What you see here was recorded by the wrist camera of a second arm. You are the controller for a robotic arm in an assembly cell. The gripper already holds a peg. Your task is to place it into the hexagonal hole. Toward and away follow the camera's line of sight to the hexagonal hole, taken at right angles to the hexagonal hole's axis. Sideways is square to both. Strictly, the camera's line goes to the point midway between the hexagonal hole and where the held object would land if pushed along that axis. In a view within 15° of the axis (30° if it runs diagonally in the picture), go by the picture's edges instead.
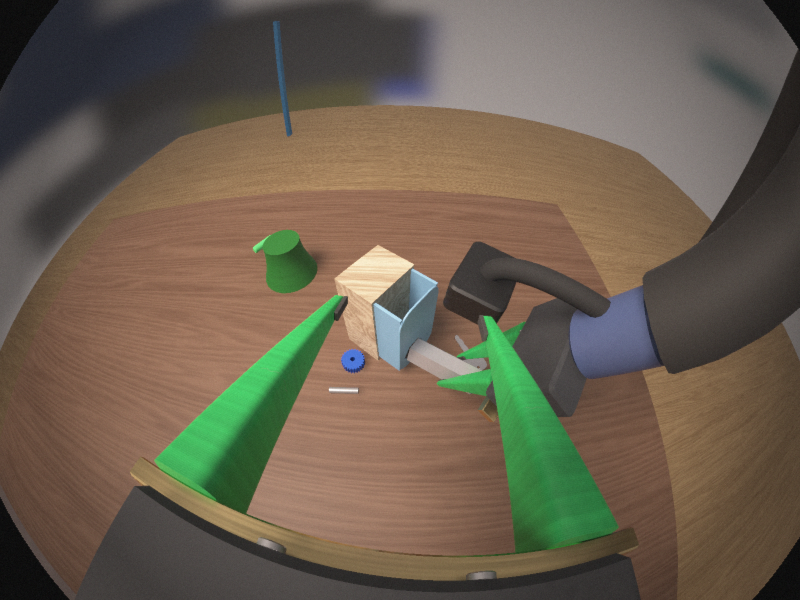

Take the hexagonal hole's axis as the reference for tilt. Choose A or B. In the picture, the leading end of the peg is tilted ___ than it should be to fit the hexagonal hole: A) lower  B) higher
A

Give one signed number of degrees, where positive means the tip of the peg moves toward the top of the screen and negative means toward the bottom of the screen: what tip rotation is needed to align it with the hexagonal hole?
5

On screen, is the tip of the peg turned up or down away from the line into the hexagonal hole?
down

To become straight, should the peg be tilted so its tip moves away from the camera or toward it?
It should be tilted so its tip moves toward the camera.

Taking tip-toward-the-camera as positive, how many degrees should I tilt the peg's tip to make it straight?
6 degrees

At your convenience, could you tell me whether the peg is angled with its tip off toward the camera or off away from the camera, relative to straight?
Away
